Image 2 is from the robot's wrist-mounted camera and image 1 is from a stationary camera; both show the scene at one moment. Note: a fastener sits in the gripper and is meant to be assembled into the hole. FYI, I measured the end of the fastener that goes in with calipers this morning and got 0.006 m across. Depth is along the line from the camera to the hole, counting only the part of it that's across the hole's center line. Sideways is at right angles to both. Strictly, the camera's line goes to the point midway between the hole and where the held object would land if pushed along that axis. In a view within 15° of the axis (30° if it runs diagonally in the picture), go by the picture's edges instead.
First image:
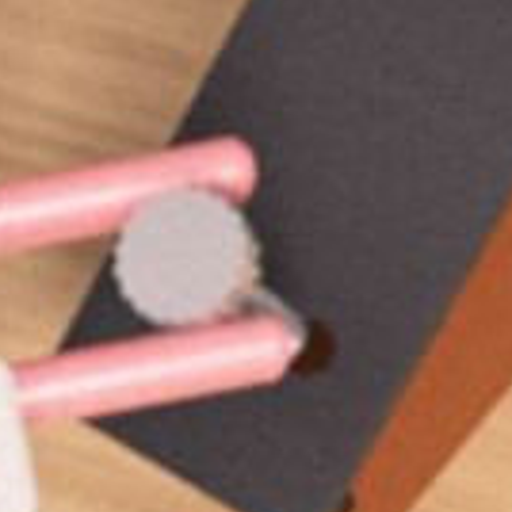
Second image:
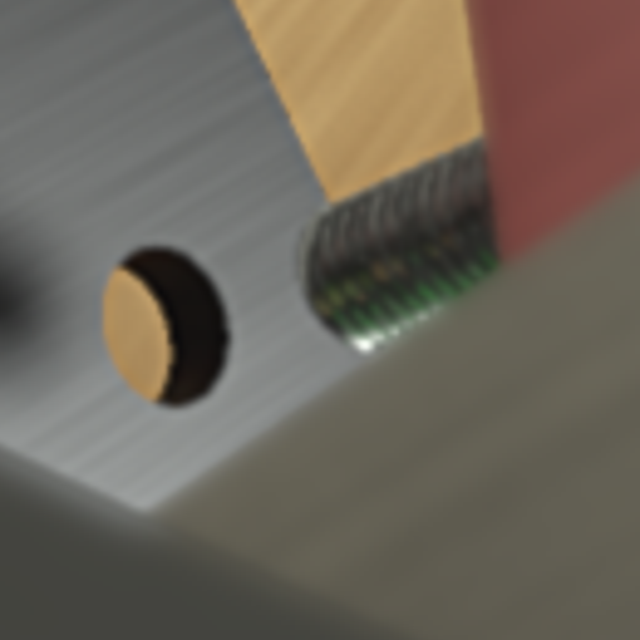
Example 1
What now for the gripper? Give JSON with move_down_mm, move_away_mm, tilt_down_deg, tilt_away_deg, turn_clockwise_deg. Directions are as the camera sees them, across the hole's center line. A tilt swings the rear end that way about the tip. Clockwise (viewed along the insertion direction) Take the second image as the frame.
{"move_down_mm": 0.0, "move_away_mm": -0.1, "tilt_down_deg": 4, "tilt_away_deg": 5, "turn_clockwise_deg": 0}

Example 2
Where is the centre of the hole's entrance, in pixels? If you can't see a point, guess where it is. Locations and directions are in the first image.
(307, 347)

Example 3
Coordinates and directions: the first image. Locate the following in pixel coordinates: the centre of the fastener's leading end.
(279, 335)

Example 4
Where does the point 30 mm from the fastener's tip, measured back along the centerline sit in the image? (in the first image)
(195, 266)

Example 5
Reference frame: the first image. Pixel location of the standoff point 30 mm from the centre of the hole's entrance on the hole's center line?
(230, 312)

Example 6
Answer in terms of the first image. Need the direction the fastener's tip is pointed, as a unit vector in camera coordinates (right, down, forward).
[0.34, 0.16, 0.92]

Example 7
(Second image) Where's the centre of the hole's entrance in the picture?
(167, 325)

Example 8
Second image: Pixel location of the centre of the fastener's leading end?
(355, 275)

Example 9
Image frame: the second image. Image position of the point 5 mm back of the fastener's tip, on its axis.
(435, 243)

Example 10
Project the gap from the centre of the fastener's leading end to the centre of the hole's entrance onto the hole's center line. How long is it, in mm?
11 mm

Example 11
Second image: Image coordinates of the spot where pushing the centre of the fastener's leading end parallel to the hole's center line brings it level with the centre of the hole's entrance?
(168, 326)

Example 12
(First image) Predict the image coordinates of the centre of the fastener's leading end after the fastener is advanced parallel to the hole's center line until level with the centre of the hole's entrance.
(307, 347)

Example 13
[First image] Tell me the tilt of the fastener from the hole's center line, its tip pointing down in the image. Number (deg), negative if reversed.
6

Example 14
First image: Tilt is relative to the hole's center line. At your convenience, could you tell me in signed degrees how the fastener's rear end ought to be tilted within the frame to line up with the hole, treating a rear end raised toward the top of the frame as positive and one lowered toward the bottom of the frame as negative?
-6°
